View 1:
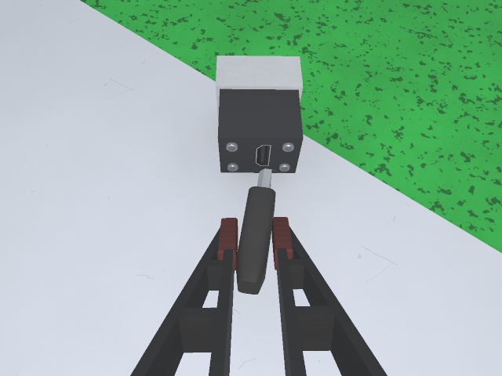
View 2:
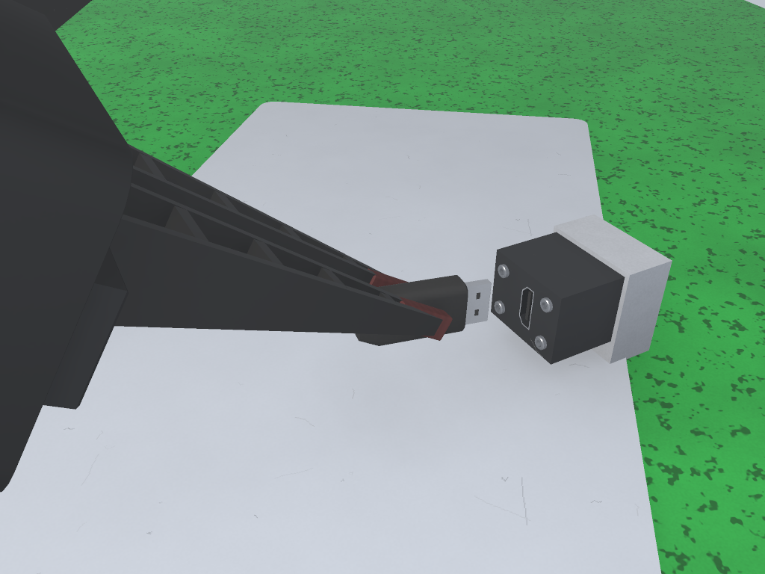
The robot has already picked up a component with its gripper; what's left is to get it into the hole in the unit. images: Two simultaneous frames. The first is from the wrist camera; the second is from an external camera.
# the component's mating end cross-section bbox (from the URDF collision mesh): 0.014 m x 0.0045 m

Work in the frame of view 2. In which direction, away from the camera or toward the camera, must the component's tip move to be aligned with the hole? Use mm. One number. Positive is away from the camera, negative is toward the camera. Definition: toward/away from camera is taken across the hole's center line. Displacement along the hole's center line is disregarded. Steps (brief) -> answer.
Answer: View 2: leading end at (486, 298), hole at (526, 306)
View 1: leading end at (265, 178), hole at (262, 155)
Let g be the gap along the axis, d the offset away from view 2's camera, and s the offset downward in view 2
s ≈ -6.6 mm
In view 2 it looks 10.7 mm out along the axis: 0.84 g + 0.55 d + 0.01 s = 10.7
In view 1 it looks 0.7 mm across the axis (right is positive): -0.79 d + 0.61 s = 0.7
Solving: g = 16.7 mm, d = -6.0 mm
Answer: 6.0

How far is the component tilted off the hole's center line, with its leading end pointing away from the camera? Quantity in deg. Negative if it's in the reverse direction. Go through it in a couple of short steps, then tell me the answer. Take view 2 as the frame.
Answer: If it were straight, the component would be seen about 59° from end-on
It's seen about 65° from end-on
Its tail end leans 65 - 59 = 6° away from the camera, so its leading end points toward the camera
Answer: -6

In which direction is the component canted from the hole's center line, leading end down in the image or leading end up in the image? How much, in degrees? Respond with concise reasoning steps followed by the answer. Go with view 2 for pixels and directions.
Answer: Leading end at (486, 298)
10 mm back along its center line: (457, 303)
If it were straight, that would be at (460, 307)
The difference has a component of 4.4 px up in the image
At about 3.21 px/mm, that's 4.4 / 3.21 = 1.4 mm
Its tail end leans asin(1.4 / 10) = 8° that way, so its leading end points down in the image
Answer: Down, 8 deg
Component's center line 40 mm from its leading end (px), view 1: (249, 279)
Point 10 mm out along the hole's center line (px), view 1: (263, 176)
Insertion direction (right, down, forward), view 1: [-0.01, -0.87, 0.50]
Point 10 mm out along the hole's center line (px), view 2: (501, 315)
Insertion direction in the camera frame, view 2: [0.88, -0.26, 0.39]
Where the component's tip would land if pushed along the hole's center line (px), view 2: (529, 284)
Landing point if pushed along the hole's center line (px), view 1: (264, 143)

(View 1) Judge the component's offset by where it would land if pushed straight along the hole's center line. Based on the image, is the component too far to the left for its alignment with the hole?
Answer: No

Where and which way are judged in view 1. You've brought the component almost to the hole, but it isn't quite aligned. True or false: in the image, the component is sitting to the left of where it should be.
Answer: False
